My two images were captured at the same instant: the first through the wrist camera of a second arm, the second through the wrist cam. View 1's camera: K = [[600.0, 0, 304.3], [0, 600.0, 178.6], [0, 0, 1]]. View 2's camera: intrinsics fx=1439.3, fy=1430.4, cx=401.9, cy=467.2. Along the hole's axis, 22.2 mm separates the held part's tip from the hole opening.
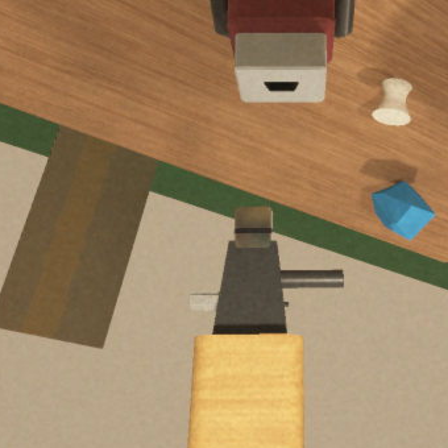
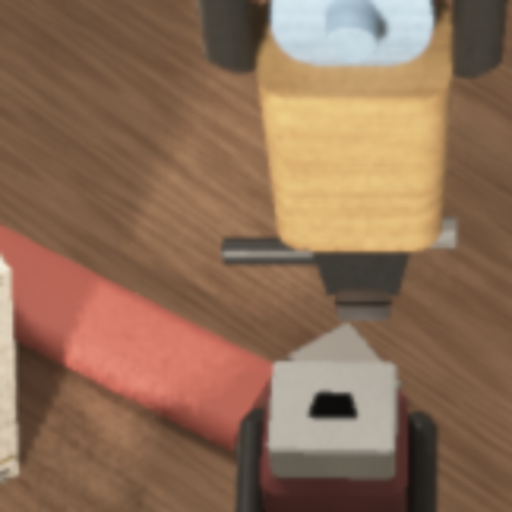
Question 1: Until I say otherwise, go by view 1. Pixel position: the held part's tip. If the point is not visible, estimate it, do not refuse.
(254, 209)
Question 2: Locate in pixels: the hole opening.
(281, 86)
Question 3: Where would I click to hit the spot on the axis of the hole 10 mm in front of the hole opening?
(280, 140)
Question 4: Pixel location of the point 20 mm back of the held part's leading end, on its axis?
(250, 339)
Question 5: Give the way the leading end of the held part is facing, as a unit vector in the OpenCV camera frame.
[0.00, -0.92, 0.39]
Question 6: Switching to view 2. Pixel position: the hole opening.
(333, 405)
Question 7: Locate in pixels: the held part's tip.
(364, 308)
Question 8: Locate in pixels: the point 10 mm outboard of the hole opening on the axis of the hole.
(330, 360)
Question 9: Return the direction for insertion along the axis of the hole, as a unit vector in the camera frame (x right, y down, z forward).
[-0.01, 0.47, 0.88]
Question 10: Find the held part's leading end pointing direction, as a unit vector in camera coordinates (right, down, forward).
[-0.01, 0.40, 0.92]
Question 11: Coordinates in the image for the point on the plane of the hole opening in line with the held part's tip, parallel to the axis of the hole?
(366, 413)
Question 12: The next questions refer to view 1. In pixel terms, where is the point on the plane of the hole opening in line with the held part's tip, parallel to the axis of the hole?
(258, 83)
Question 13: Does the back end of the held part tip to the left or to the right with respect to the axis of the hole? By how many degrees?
0 degrees
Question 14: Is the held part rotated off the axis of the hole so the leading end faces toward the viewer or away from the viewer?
Away
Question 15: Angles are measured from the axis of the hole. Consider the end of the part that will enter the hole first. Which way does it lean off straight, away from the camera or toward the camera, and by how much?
Away from the camera, 5°
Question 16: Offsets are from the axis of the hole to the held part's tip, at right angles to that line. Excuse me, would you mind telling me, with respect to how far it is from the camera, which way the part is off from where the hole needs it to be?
Too near the camera
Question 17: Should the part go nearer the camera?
No
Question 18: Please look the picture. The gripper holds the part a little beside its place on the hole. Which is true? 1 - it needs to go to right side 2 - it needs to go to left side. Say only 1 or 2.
1
